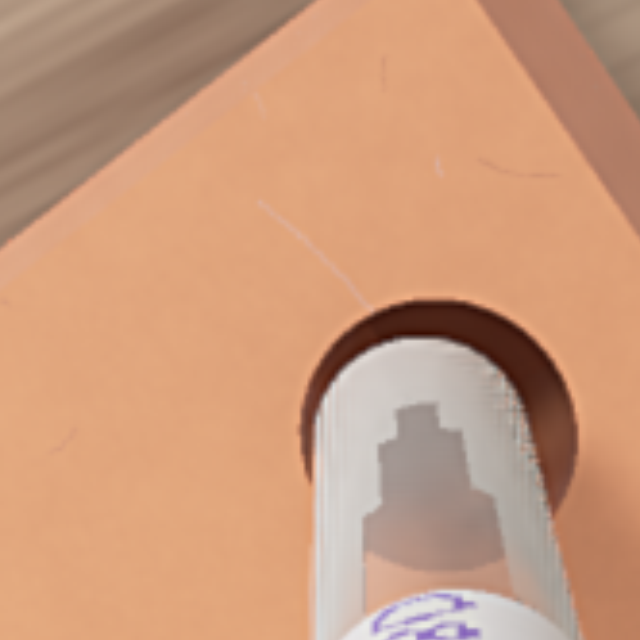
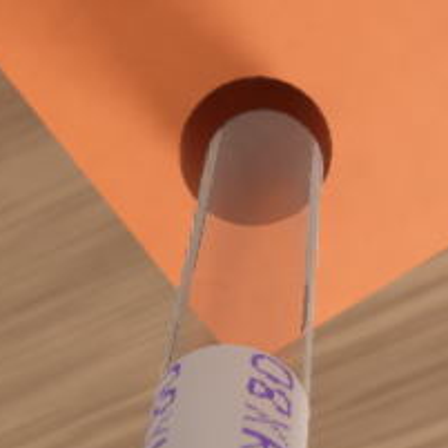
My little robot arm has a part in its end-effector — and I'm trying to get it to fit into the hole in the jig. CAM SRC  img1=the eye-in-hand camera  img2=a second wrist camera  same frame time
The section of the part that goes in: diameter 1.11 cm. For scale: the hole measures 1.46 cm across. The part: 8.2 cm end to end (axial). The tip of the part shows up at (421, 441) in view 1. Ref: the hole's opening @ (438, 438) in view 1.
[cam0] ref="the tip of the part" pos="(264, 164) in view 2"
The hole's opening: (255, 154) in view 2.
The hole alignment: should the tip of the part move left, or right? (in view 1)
Right
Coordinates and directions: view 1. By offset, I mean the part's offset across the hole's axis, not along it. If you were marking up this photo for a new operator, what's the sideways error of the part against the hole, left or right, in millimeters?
Left, 0.9 mm
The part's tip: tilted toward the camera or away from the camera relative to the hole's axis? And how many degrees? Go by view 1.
Away, 2°
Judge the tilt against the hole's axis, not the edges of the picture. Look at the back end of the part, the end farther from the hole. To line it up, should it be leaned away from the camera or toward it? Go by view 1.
Away
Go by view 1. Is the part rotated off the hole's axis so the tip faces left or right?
Left
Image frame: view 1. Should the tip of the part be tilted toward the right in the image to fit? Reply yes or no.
yes
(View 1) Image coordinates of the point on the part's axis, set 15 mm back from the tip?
(431, 528)
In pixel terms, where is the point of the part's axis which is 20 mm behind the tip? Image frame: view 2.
(250, 269)
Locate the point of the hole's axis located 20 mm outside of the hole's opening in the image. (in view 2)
(262, 255)
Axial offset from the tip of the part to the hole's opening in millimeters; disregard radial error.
1.6 mm
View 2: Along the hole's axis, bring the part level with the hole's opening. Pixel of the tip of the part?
(263, 157)
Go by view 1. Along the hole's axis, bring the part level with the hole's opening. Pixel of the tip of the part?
(423, 433)
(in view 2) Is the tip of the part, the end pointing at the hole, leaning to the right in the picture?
Yes
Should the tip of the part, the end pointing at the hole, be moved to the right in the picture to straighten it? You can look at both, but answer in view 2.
No
